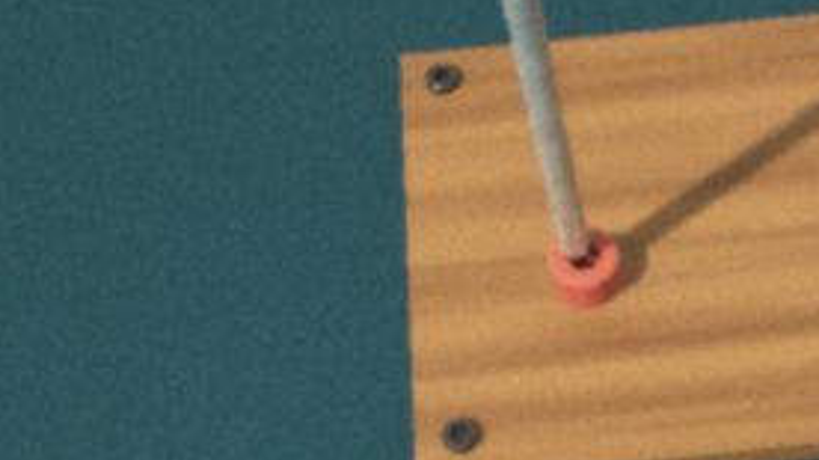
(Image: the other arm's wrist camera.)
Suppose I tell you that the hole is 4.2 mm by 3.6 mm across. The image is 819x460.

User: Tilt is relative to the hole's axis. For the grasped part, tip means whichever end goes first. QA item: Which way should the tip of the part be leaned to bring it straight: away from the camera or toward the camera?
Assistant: The tip should be leaned 3° toward the camera.
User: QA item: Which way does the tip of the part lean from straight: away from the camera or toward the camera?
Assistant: The tip leans 3° away from the camera.
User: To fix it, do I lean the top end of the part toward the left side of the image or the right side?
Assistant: Right side
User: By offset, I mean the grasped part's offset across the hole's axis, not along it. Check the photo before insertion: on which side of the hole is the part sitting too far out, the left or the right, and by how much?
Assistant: The left, 1 mm
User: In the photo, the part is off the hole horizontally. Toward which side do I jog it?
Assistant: The right side
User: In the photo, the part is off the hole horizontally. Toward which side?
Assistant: The left side
